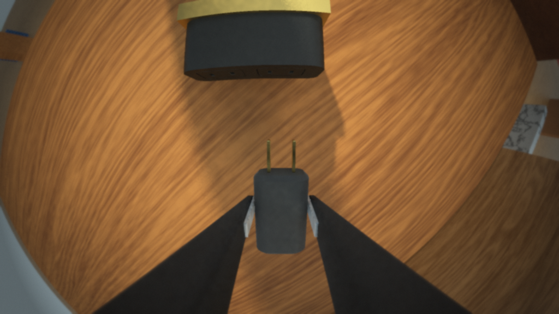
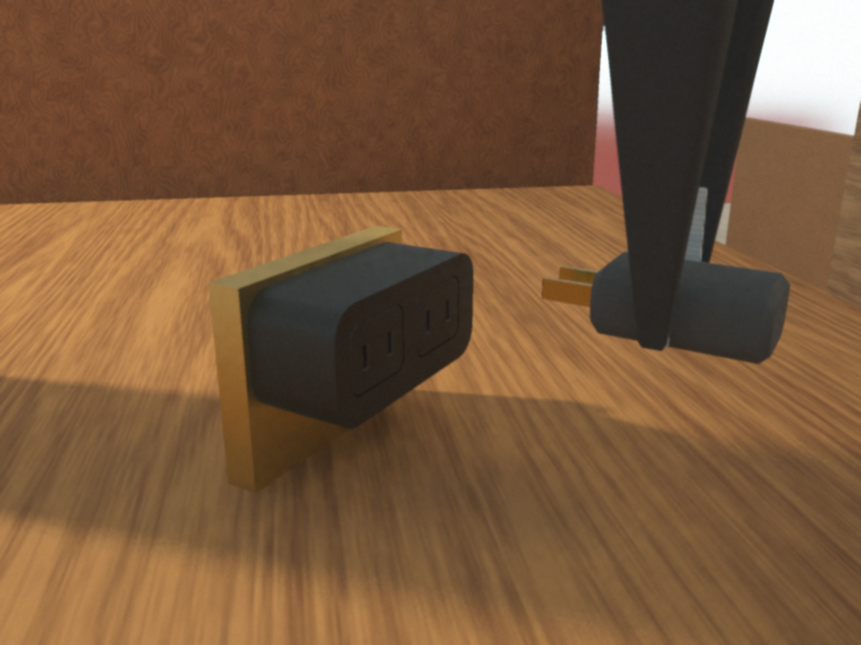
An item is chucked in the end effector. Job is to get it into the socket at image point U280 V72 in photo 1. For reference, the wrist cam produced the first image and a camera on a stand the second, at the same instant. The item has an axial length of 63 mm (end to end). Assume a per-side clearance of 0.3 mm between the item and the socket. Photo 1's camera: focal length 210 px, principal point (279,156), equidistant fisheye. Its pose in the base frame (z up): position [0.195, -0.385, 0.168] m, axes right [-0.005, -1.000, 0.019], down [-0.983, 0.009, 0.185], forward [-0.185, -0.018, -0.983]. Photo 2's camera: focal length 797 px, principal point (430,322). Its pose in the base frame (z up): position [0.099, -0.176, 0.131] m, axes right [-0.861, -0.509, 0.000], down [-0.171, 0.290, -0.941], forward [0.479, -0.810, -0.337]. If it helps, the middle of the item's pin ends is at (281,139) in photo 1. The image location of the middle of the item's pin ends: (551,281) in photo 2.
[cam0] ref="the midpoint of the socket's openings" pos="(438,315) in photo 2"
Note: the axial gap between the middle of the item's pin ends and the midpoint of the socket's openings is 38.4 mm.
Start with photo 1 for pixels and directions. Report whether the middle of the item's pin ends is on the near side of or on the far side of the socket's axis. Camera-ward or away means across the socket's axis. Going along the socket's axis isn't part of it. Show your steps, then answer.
Photo 1: leading end at (281,139), socket at (280,72)
Photo 2: leading end at (551,281), socket at (438,315)
Let g be the gap along the axis, d the offset away from photo 1's camera, and s the offset to the right in photo 1
s ≈ 0.2 mm
In photo 1 it looks 33.7 mm out along the axis: 0.98 g + 0.22 d = 33.7
In photo 2 it looks -16.2 mm across the axis (down is positive): 0.92 d - 0.4 s = -16.2
Solving: g = 38.3 mm, d = -17.5 mm
So: near side

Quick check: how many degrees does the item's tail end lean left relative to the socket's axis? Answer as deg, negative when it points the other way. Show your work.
Leading end at (281,139)
50 mm back along its center line: (280,227)
If it were straight, that would be at (281,228)
The difference has a component of 0.6 px left
At about 1.76 px/mm, that's 0.6 / 1.76 = 0.3 mm
Its tail end leans asin(0.3 / 50) = 0° that way
So: 0

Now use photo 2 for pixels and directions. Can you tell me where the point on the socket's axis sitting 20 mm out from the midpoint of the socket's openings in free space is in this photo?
(494,326)

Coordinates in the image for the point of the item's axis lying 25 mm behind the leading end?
(634,295)

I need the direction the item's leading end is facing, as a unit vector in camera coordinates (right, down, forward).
[-0.86, -0.18, 0.48]

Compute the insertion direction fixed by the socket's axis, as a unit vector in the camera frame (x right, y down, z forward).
[-0.86, -0.17, 0.48]

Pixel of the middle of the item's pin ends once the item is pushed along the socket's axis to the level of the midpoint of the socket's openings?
(438,264)

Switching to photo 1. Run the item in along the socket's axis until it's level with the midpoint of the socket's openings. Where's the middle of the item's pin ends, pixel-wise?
(280,64)
